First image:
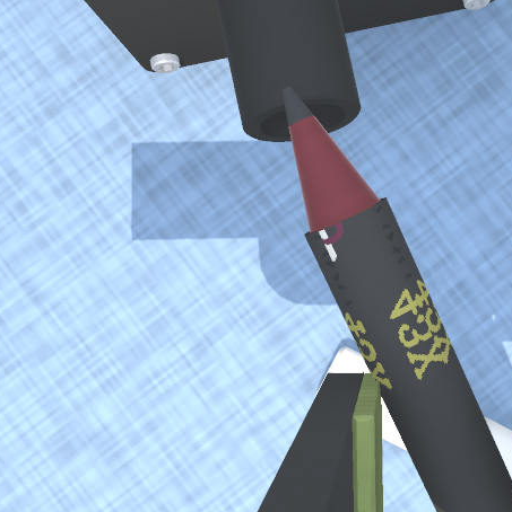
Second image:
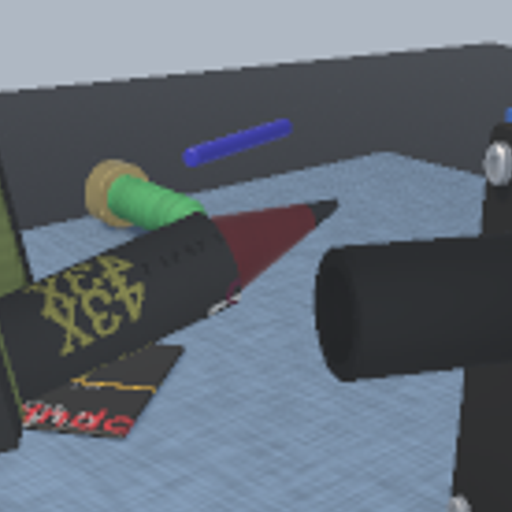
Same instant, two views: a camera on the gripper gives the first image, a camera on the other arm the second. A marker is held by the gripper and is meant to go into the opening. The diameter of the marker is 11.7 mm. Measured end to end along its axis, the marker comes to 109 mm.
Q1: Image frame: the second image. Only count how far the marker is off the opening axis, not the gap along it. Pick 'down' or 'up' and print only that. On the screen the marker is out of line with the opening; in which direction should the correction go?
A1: down

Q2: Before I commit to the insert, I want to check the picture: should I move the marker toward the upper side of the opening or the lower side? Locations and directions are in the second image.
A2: Move it toward the lower side in the picture.

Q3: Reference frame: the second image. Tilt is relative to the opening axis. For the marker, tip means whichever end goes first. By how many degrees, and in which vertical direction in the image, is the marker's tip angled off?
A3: 18° up

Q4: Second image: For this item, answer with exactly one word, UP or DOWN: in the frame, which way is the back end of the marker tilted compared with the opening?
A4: DOWN

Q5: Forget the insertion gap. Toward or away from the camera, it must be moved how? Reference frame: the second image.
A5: Away from the camera

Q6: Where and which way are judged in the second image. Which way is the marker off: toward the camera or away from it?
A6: Toward the camera, 4.4 mm.

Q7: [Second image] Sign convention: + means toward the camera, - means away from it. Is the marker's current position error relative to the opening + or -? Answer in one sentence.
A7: The error is +.

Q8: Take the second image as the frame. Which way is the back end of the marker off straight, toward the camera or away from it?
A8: Toward the camera, by 7°.
